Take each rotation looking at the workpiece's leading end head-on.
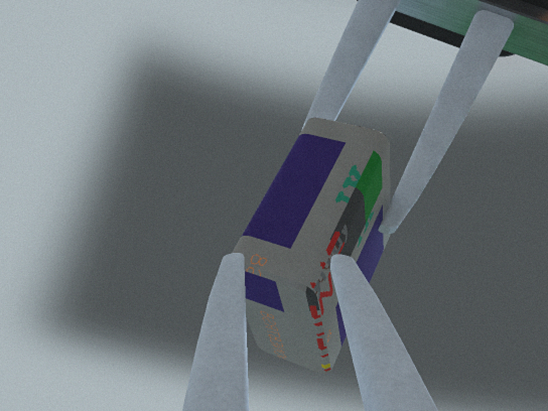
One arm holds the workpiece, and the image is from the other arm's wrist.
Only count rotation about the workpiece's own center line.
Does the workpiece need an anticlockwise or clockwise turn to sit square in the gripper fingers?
Clockwise

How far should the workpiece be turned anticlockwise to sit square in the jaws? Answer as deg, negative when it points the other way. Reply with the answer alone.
-14
